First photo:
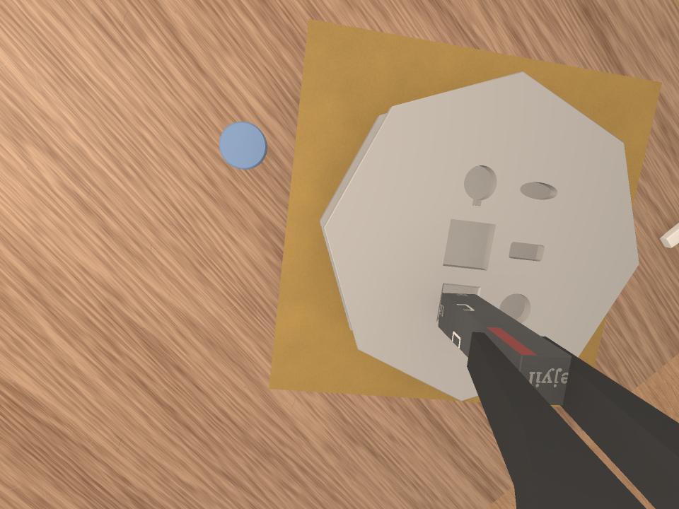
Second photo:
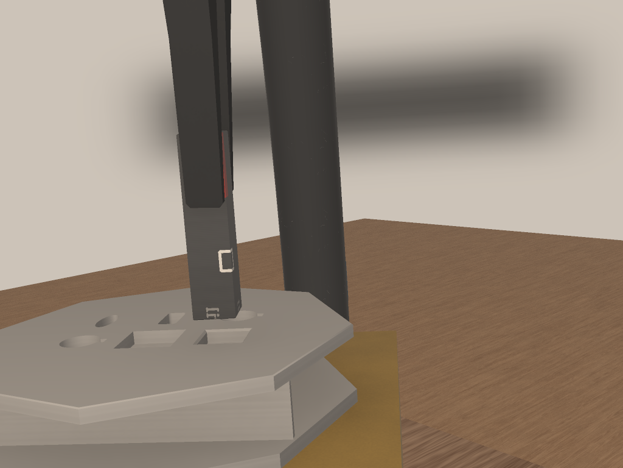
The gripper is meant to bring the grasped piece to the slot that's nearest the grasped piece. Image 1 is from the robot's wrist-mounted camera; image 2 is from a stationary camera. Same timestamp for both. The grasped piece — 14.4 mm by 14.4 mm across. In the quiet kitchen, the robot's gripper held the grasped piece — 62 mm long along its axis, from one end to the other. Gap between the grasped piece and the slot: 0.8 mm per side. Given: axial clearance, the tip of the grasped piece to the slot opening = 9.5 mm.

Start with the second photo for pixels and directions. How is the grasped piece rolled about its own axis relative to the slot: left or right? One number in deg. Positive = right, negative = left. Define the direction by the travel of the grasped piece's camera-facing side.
3

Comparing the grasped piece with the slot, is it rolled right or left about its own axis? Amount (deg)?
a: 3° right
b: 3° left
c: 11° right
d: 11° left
a

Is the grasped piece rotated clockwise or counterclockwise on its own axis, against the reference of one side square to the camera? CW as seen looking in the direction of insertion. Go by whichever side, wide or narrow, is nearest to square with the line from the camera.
clockwise

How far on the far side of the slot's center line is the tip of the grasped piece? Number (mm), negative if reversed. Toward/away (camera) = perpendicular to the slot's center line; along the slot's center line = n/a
-4.7
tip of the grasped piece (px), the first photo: [456, 310]
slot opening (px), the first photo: [458, 304]
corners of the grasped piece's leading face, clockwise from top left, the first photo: [441, 292], [475, 294], [471, 327], [437, 326]
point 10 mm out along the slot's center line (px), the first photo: [468, 311]
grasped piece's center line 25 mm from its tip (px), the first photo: [483, 332]
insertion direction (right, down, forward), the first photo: [-0.11, -0.18, 0.98]
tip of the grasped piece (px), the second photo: [218, 313]
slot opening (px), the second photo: [223, 336]
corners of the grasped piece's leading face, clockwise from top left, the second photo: [201, 309], [241, 307], [235, 318], [193, 320]
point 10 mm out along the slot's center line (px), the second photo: [220, 308]
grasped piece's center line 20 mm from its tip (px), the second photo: [213, 256]
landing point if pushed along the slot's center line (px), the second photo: [220, 340]
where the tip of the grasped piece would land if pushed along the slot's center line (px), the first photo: [448, 303]
